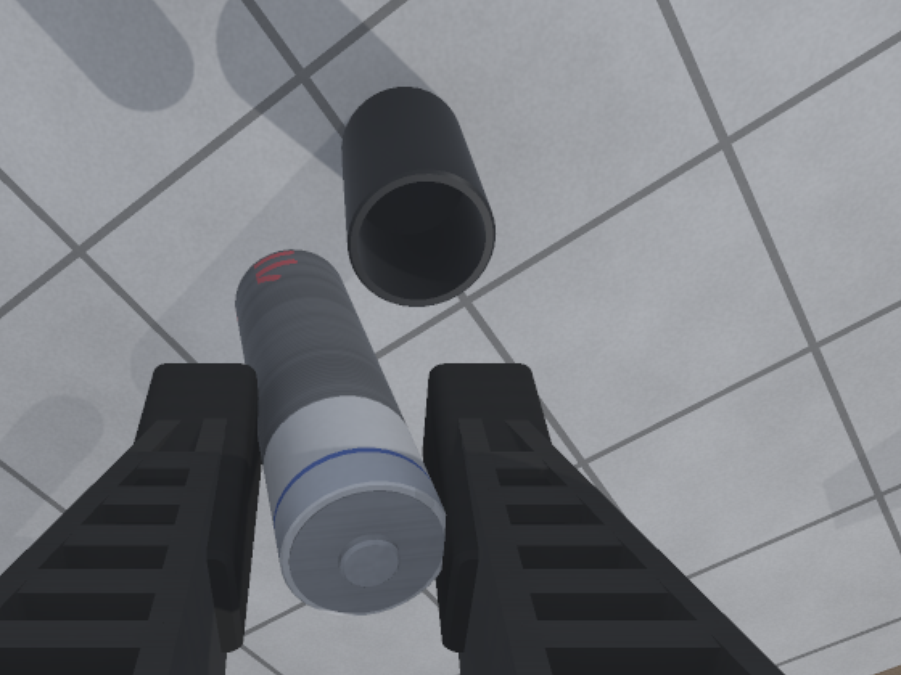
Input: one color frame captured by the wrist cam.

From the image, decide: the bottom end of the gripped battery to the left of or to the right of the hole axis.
Left
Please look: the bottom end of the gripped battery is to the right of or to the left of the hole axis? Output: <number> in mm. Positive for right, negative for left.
-17.5
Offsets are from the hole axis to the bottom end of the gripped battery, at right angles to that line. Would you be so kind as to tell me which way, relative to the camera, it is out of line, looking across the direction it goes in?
Away from the camera
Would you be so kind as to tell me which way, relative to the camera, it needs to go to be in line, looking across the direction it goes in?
Toward the camera
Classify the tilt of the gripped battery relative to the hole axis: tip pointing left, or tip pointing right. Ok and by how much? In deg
9 degrees left
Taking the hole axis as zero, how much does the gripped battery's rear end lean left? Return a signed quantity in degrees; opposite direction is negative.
-9
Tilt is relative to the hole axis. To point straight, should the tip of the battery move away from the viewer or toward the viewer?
toward
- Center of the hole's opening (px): (421, 243)
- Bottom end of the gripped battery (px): (290, 301)
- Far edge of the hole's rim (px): (423, 299)
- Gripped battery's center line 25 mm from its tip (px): (320, 399)
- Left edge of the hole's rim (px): (357, 248)
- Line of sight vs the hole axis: 27 degrees
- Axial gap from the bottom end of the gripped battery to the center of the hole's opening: 5.8 mm
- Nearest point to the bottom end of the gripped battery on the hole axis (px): (426, 264)
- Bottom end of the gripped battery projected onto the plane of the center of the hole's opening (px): (291, 279)
